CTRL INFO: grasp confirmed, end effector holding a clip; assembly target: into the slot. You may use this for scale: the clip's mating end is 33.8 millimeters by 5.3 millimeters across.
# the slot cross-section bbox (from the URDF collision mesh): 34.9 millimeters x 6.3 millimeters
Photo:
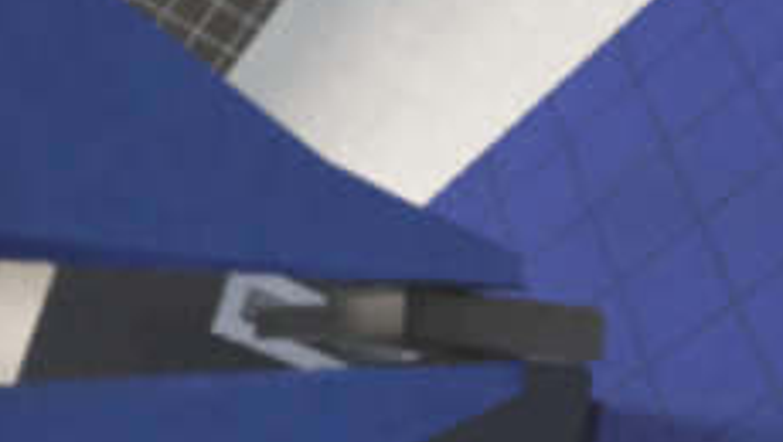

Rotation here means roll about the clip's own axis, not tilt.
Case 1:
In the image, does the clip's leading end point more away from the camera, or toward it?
Away

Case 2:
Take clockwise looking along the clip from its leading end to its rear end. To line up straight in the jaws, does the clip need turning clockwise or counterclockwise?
Clockwise

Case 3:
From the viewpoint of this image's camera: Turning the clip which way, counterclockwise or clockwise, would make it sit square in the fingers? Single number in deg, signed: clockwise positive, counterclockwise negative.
-4

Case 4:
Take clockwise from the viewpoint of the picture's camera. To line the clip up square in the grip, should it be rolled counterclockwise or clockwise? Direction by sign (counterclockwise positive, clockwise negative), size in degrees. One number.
+4
